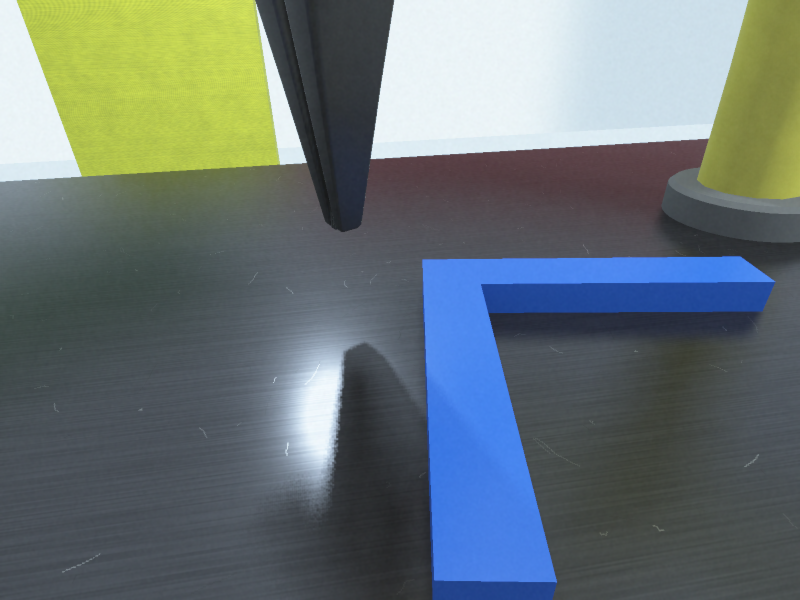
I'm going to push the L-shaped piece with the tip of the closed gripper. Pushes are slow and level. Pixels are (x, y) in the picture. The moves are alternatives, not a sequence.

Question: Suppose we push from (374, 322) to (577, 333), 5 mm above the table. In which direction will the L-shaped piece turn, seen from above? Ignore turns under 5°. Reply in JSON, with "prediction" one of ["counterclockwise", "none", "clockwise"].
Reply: {"prediction": "none"}

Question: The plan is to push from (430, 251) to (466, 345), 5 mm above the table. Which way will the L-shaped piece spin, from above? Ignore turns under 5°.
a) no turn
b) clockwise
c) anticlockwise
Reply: c

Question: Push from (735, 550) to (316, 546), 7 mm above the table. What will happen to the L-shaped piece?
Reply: It slides, and turns clockwise by about 25° (seen from above).

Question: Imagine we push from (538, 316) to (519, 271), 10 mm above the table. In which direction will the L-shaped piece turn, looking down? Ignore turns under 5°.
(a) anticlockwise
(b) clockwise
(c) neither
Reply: c

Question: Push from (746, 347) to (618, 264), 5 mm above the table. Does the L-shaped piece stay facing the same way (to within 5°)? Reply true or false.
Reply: false

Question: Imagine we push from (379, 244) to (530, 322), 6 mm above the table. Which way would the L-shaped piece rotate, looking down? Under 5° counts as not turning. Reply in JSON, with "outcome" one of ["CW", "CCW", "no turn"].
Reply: {"outcome": "CCW"}

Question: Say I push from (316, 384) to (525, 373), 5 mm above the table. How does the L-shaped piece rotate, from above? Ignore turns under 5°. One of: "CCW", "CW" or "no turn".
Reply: CCW

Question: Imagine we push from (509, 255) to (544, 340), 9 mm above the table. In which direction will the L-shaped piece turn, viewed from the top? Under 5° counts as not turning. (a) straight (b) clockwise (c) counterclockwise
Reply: a

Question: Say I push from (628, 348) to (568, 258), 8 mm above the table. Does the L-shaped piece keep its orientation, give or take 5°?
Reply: No

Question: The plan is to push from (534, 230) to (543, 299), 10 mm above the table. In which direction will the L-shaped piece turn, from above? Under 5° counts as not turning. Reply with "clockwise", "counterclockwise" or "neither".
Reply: neither

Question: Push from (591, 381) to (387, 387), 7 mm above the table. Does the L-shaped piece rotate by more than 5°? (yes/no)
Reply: yes

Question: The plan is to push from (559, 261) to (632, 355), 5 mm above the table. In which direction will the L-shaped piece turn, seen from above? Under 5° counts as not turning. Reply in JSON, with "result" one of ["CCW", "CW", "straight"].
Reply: {"result": "CW"}

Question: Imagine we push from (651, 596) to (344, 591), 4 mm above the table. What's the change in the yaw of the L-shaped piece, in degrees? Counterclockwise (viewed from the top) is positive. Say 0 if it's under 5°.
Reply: -21

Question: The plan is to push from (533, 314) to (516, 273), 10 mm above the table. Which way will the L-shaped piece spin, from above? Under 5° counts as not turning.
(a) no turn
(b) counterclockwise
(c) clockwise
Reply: a

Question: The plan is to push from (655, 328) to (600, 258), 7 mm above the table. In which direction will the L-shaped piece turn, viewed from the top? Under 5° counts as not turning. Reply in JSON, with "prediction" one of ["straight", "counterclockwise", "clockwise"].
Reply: {"prediction": "counterclockwise"}
